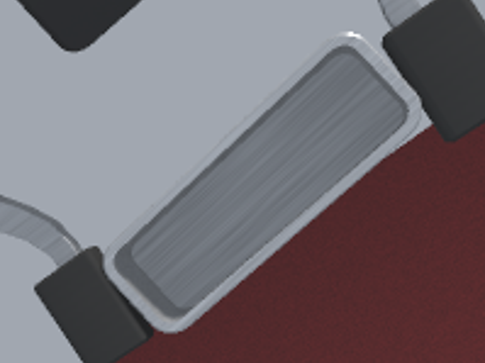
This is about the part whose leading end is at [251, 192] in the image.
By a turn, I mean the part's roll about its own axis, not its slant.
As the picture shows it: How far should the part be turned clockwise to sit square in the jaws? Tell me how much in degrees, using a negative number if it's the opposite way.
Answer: 8
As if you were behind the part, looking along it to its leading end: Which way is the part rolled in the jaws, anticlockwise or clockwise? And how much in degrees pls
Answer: 8 deg clockwise
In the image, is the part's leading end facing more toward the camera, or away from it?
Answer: Toward
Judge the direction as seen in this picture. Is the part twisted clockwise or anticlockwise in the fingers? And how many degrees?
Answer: 8 deg anticlockwise
